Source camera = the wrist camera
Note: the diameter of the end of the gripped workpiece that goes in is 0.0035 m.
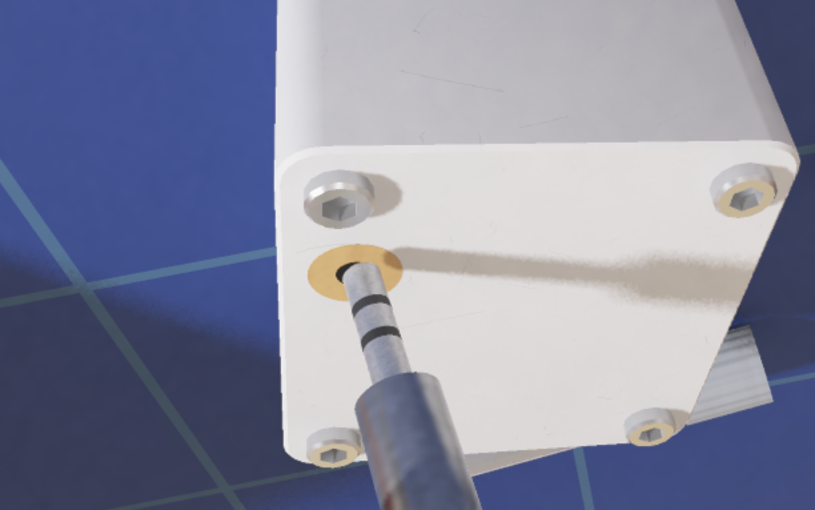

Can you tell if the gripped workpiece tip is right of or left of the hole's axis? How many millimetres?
0.5 mm right
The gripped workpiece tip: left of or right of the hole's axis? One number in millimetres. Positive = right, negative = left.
0.5
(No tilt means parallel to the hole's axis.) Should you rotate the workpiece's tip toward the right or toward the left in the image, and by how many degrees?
Toward the right, 10.9°
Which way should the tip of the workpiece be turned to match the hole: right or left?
Right
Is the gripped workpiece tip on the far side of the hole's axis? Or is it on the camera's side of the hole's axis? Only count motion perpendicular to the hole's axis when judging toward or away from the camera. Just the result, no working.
camera's side
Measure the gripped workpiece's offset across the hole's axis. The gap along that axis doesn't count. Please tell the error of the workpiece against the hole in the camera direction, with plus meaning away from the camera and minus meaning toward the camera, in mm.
-3.0 mm
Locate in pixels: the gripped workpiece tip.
(360,270)
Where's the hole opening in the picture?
(355,273)
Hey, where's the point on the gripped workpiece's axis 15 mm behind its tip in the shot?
(401,409)
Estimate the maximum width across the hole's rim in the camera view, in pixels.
40
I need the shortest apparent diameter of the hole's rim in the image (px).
24
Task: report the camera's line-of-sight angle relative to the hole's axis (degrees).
53.1
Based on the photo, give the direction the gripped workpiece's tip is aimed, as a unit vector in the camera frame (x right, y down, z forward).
[-0.33, -0.67, 0.66]
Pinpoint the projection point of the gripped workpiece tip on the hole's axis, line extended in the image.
(356,290)
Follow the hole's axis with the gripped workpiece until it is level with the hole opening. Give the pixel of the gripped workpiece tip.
(359,253)
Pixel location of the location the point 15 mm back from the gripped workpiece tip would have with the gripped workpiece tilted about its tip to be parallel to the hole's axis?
(367,416)
